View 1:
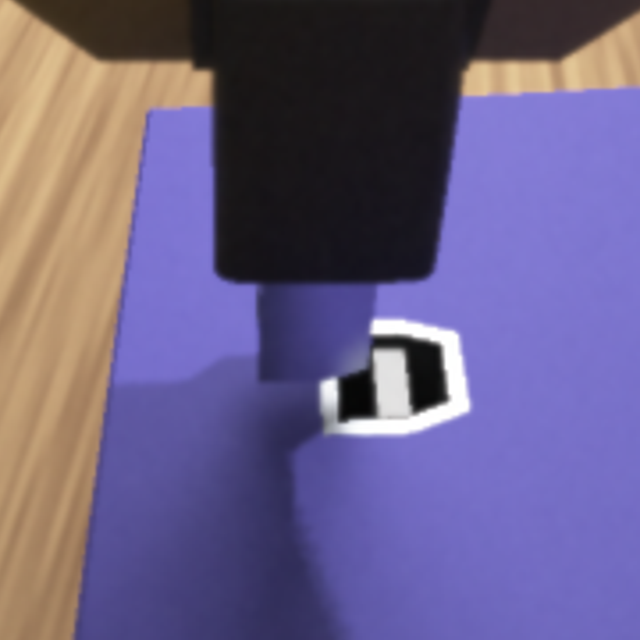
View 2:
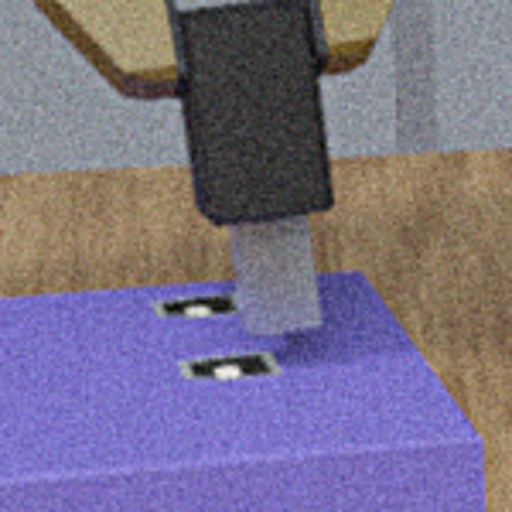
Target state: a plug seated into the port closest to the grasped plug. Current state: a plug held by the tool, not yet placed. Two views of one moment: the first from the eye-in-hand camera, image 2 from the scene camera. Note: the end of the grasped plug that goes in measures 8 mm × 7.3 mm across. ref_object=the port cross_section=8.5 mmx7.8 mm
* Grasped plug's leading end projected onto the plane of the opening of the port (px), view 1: (311, 376)
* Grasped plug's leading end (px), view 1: (310, 339)
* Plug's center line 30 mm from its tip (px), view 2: (241, 31)
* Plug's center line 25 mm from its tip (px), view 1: (330, 38)
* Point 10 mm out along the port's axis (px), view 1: (395, 271)
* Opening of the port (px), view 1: (391, 375)
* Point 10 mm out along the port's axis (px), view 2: (222, 271)
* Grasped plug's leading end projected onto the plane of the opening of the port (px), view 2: (283, 362)
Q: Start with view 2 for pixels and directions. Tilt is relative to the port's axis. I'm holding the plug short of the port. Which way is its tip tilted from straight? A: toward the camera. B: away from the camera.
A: A
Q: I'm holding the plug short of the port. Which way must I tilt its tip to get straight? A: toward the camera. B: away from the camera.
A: B
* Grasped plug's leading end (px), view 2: (281, 326)
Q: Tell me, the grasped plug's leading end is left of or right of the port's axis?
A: Right
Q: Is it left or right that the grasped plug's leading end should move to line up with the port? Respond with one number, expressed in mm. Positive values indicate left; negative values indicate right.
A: 5.6
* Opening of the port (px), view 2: (228, 367)
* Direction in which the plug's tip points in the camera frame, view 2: [0.11, 0.94, 0.32]
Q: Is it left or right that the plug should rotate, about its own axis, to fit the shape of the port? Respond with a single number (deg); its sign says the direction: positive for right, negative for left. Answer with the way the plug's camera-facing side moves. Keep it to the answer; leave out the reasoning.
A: -1
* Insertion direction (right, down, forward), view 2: [0.03, 0.93, 0.36]
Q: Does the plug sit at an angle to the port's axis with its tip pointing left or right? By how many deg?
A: Right, 4°
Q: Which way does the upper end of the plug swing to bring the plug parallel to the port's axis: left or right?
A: Right
